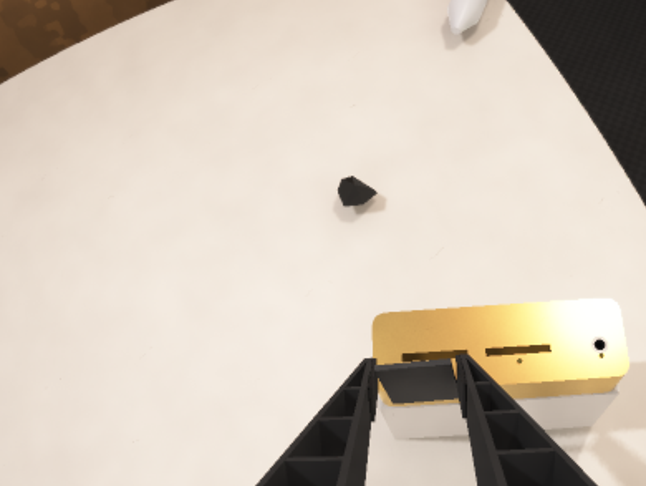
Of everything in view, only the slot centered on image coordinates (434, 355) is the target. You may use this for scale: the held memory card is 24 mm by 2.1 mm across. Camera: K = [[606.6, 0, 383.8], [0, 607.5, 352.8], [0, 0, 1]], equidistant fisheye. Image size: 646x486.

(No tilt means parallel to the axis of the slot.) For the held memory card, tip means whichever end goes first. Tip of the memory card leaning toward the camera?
Yes
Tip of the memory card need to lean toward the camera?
No
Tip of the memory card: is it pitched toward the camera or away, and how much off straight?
Toward, 4°
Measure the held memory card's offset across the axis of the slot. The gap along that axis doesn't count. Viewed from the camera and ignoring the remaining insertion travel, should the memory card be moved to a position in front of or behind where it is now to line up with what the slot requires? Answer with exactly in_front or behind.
behind
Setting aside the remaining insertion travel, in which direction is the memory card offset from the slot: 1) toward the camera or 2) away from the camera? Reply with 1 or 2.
1
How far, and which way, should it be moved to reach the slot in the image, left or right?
5.8 mm right
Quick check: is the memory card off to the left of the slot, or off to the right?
It's off to the left.
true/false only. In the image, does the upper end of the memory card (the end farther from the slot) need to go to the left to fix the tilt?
false
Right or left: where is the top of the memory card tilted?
left
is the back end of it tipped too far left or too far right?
left
